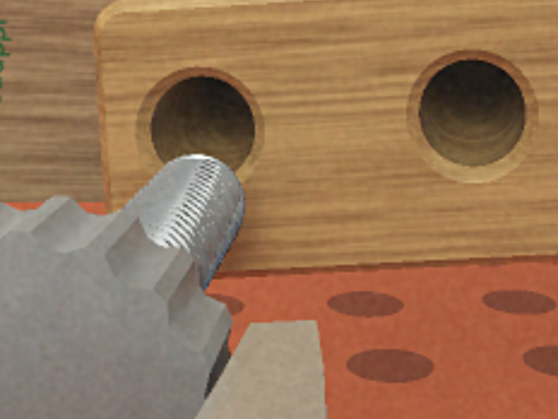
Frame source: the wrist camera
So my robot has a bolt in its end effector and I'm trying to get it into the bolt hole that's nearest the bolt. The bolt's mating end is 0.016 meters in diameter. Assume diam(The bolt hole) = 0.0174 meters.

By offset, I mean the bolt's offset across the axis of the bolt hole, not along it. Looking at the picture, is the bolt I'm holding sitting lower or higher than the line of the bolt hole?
lower

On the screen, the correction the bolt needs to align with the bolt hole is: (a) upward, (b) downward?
(a) upward

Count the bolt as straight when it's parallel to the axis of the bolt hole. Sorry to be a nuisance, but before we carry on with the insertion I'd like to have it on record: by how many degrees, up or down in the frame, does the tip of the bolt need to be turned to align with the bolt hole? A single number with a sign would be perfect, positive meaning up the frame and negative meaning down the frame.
+5°

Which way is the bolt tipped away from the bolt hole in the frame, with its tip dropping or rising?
dropping

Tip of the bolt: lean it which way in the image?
Right

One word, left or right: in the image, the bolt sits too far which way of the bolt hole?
right
